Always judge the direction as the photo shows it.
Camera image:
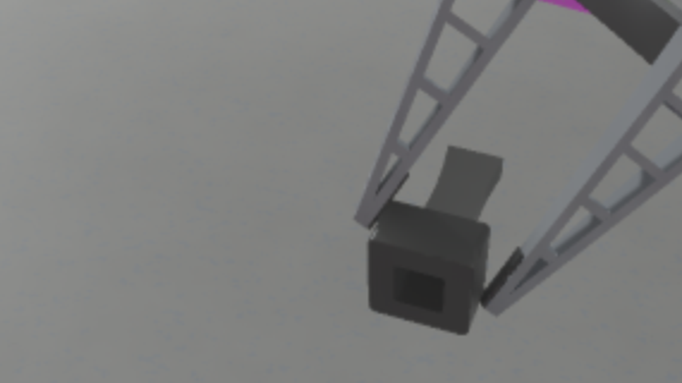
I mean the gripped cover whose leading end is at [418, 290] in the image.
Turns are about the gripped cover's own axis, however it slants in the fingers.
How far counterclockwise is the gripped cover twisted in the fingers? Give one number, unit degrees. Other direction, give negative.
+30
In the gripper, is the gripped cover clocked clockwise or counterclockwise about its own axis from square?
counterclockwise
